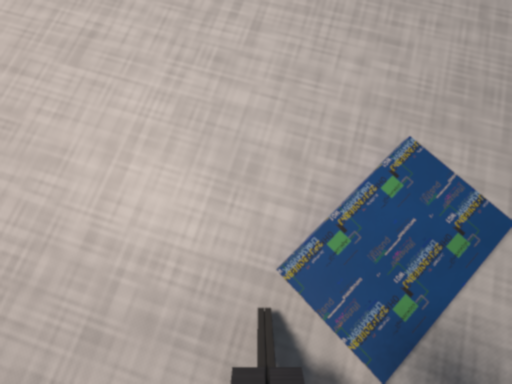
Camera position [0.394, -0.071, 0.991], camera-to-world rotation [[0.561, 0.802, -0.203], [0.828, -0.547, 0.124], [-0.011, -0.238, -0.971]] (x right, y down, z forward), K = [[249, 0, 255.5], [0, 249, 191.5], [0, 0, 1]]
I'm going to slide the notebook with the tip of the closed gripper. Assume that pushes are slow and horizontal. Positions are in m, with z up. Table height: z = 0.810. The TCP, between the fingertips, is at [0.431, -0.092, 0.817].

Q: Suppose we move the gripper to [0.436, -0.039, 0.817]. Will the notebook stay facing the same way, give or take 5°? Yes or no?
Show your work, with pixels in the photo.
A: The push goes from [264, 323] to [334, 279].
In the photo, it goes mostly right.
The center of mass is at [393, 246].
The push's line passes through the center of mass.
Pushing right, through the center of mass, slides it with almost no turn.
Answer: Yes
